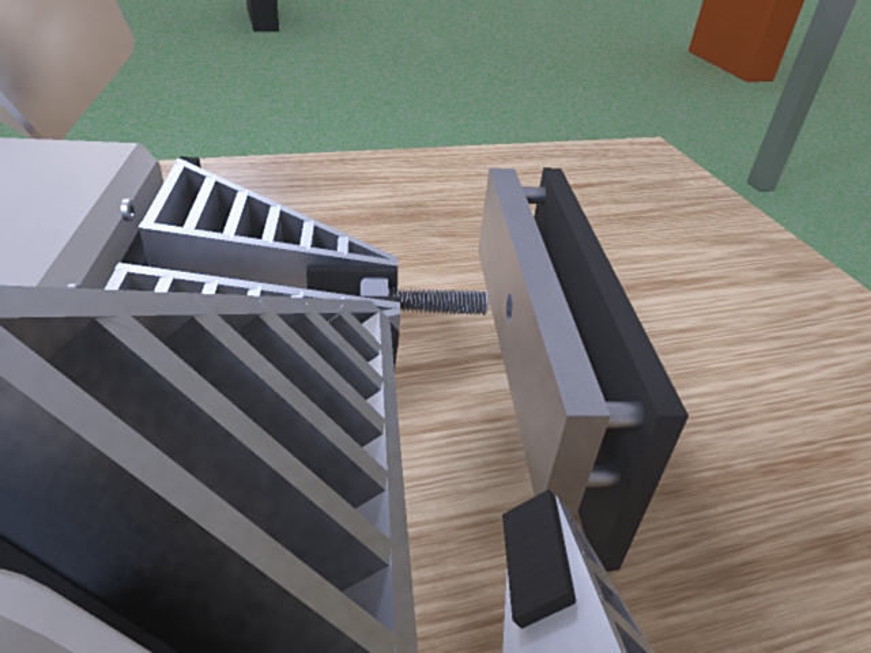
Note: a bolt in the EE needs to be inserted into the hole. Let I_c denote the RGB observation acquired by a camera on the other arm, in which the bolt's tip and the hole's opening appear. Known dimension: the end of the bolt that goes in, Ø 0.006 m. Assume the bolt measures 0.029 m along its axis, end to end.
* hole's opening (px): (509, 307)
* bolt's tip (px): (486, 303)
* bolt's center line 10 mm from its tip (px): (443, 301)
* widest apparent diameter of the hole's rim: 28 px
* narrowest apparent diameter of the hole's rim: 6 px
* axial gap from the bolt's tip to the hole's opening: 7 mm
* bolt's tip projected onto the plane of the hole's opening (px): (515, 303)

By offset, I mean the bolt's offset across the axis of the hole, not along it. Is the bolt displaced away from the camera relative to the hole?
No

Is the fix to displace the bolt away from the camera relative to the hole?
Yes
